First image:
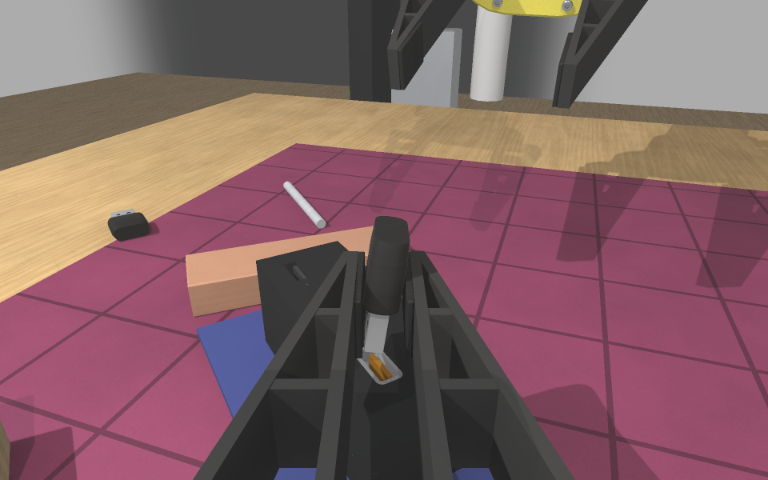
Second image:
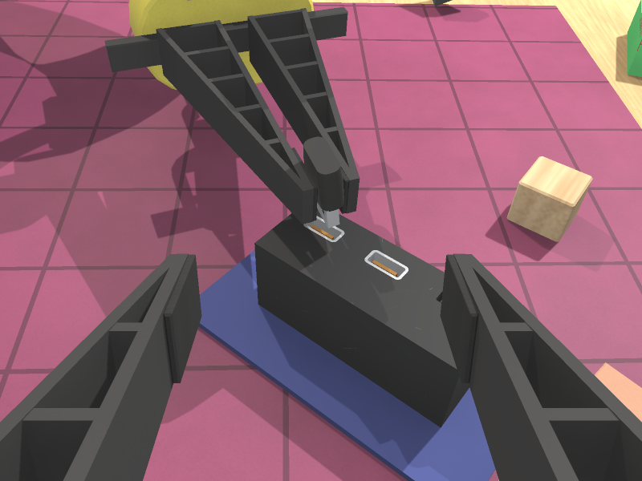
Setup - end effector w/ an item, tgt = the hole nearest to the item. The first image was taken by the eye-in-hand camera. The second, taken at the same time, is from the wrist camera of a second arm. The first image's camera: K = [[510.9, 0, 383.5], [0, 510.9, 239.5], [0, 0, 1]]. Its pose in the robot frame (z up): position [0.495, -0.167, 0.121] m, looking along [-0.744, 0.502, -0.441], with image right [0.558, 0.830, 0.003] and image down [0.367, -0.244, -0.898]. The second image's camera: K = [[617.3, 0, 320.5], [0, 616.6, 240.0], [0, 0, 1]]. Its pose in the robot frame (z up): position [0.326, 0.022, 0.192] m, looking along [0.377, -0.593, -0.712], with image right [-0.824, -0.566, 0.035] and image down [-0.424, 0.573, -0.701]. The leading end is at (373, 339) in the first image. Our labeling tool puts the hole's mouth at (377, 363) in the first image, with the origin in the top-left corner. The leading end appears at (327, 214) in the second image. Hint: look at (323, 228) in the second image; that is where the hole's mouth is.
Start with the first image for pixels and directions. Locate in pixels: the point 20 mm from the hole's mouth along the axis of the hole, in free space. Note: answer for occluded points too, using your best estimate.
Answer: (377, 295)
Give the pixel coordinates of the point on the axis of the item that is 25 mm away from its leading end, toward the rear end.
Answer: (389, 246)
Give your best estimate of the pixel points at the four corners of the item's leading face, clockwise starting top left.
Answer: (365, 325), (382, 327), (382, 354), (363, 352)
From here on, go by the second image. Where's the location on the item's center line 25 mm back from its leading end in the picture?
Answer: (322, 164)
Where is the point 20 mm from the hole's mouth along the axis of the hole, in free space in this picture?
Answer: (326, 186)
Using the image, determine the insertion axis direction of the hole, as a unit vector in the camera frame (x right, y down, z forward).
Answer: [-0.04, 0.70, 0.71]
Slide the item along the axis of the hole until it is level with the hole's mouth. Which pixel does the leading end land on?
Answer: (326, 229)
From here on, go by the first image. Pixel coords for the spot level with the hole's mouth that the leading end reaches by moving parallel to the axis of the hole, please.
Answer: (373, 362)
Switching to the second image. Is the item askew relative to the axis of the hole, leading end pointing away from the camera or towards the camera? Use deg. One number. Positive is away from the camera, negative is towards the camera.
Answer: 7.4
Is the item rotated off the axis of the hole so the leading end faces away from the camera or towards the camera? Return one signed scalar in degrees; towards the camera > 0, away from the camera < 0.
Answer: -7.4
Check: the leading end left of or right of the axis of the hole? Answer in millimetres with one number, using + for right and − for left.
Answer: 1
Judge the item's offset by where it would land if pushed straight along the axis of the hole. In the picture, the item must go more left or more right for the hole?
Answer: More left
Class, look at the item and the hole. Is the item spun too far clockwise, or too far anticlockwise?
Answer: clockwise
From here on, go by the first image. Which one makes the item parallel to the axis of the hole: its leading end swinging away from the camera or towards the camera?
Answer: away
